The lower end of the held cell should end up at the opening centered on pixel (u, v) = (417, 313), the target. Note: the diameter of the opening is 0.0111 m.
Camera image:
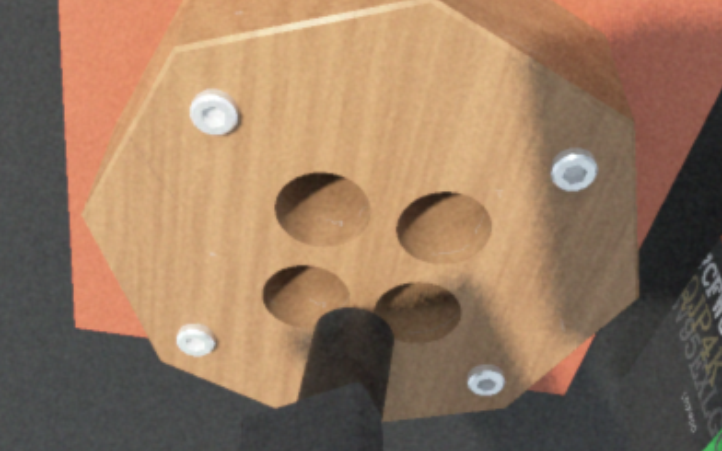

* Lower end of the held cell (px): [354, 334]
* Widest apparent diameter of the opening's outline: 87 px
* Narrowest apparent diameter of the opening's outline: 61 px
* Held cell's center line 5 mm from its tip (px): [348, 362]
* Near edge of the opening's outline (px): [418, 282]
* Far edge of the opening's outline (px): [416, 343]
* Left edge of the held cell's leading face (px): [316, 331]
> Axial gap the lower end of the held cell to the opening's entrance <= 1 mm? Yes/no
Yes
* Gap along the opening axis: 1 mm
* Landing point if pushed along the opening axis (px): [354, 330]
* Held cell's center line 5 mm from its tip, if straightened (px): [353, 363]
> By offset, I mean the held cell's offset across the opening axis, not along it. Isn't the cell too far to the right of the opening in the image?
No
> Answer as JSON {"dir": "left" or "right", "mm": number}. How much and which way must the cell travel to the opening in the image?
{"dir": "right", "mm": 8}
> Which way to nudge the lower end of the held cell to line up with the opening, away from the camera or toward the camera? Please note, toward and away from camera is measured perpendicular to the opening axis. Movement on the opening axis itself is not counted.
Toward
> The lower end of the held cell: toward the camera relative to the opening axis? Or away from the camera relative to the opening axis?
Away
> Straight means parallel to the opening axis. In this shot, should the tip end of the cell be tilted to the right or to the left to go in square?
It should be tilted to the left.
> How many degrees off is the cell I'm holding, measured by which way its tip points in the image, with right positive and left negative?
6°
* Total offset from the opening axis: 9 mm
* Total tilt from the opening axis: 6 degrees
